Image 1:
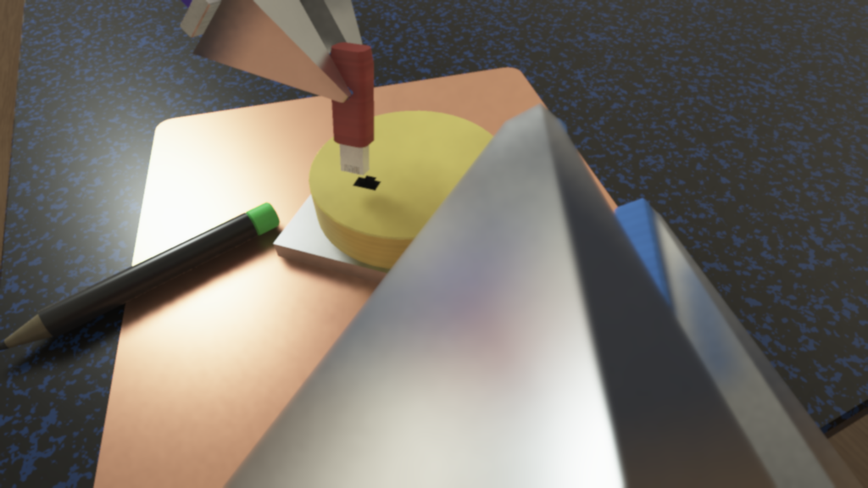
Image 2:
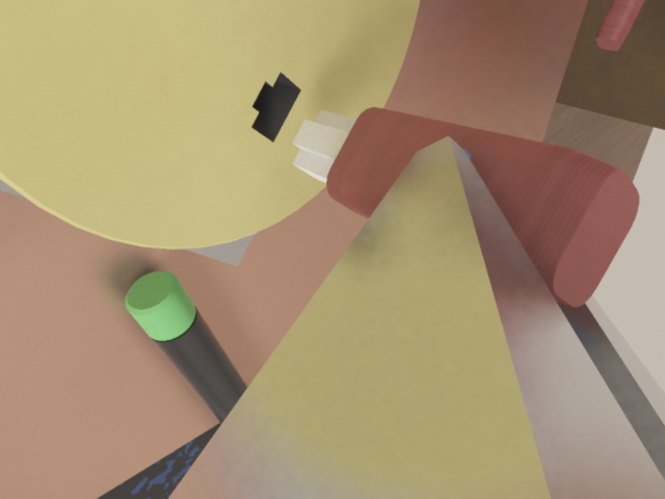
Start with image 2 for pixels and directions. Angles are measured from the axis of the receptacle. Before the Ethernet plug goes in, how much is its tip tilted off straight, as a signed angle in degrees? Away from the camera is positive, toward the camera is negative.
+13°

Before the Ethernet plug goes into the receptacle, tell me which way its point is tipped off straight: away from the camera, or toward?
Away

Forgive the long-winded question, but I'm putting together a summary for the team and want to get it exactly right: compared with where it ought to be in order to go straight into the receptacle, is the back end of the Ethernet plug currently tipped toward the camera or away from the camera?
Toward

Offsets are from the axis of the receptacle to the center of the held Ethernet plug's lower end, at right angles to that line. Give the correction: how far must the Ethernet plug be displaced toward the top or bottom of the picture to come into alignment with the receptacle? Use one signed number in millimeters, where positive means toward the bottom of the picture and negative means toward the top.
-3.6 mm

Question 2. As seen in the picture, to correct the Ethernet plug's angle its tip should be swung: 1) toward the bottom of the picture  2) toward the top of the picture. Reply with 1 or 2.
2

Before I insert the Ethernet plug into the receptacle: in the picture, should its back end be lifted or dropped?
Dropped

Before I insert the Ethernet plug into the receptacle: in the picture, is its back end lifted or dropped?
Lifted

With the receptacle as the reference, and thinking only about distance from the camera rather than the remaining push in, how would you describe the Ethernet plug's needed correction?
Closer to the camera

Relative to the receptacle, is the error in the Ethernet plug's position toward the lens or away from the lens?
Away from the lens
